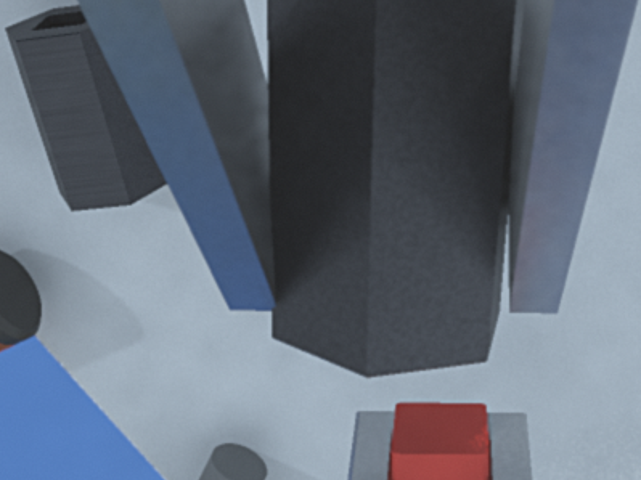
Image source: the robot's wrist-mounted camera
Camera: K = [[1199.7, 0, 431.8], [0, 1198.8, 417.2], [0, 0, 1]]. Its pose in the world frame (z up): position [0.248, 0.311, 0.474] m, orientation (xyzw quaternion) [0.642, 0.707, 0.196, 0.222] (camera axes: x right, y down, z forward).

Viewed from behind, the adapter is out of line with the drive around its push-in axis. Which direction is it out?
Clockwise
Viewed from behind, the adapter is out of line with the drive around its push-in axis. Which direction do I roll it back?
Counterclockwise
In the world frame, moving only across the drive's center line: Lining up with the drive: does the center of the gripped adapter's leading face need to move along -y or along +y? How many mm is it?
6.5 mm +y
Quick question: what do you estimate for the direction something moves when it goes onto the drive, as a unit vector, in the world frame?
[1.00, 0.08, 0.03]
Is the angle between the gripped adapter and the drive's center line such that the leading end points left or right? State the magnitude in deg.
3 degrees left
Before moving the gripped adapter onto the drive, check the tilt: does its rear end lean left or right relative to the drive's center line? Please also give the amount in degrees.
3 degrees right
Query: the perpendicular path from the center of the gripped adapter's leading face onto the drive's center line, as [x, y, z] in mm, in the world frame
[-0.5, 6.5, -0.2]
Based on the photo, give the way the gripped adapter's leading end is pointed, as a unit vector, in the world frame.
[0.99, 0.03, 0.10]
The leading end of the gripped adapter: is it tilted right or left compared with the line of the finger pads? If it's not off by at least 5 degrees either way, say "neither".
neither
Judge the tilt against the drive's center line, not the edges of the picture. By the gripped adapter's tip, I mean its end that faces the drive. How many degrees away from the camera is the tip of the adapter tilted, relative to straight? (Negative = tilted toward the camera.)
-4°
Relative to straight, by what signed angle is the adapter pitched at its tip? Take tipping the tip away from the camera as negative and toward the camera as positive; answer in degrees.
+4°
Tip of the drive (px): [440, 427]
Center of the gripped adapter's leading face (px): [389, 326]
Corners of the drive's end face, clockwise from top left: [395, 402], [486, 402], [488, 454], [391, 453]
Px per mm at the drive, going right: 7.4
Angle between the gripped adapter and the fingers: 46 degrees
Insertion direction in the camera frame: [0.00, 0.84, 0.54]
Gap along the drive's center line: 15.3 mm
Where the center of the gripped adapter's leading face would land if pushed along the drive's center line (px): [392, 426]
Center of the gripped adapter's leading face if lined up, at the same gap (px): [440, 326]
